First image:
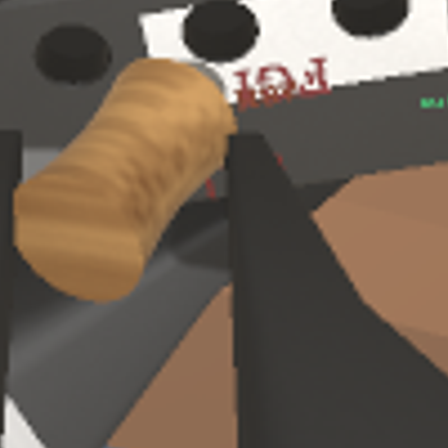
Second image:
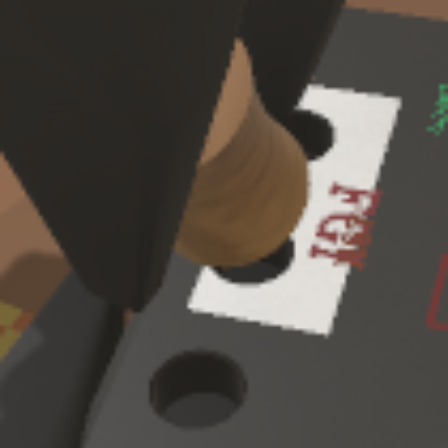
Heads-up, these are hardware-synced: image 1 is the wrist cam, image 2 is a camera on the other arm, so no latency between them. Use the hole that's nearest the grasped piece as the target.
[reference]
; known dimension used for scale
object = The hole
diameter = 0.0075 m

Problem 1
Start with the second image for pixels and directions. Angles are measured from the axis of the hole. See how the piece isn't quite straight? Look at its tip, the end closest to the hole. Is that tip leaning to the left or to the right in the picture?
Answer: Right
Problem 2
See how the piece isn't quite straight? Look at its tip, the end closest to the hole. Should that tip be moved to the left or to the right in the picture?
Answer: Left
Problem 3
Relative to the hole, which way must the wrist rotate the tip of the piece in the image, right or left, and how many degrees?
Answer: Left, 12 degrees
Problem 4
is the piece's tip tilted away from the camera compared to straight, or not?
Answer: yes
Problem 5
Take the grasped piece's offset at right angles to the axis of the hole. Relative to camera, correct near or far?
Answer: Far
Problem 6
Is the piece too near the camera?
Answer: Yes
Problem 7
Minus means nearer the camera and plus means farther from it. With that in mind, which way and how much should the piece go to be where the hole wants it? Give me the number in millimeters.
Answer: +3.0 mm
